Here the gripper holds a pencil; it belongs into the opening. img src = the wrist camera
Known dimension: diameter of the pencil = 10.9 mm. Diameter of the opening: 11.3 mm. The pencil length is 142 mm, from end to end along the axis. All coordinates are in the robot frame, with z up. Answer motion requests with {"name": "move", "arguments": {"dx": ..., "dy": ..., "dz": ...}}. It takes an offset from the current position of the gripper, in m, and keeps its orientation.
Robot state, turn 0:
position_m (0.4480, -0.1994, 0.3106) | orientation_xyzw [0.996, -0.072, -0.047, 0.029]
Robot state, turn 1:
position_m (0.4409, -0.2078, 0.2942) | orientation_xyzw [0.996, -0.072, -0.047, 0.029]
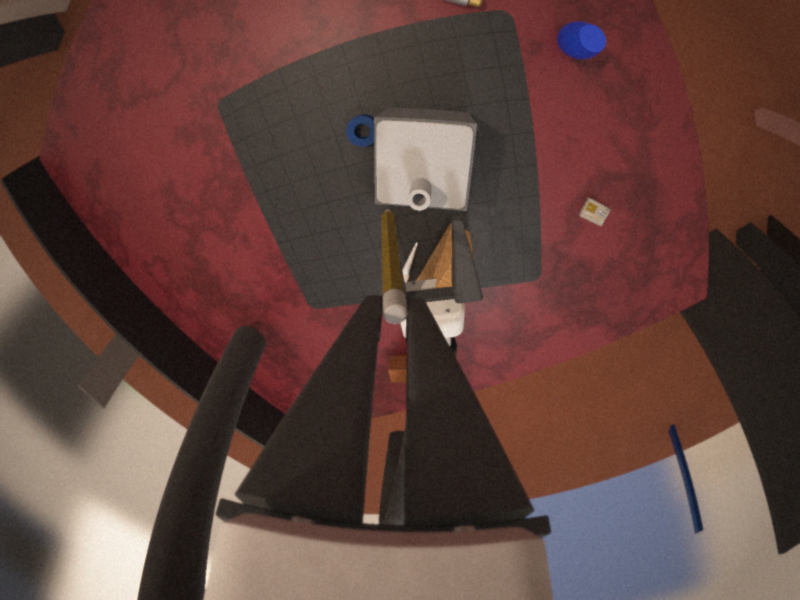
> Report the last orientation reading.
[0.996, -0.072, -0.047, 0.029]
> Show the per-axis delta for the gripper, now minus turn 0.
(-0.0071, -0.0084, -0.0164)
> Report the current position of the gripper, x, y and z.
(0.4409, -0.2078, 0.2942)
